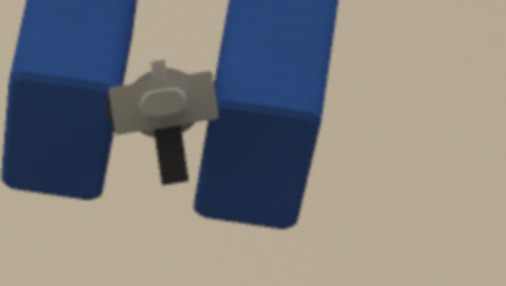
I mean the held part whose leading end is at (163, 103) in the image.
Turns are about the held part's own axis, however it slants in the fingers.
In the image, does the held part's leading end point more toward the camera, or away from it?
toward
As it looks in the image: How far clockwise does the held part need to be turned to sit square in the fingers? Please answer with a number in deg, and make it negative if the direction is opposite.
18
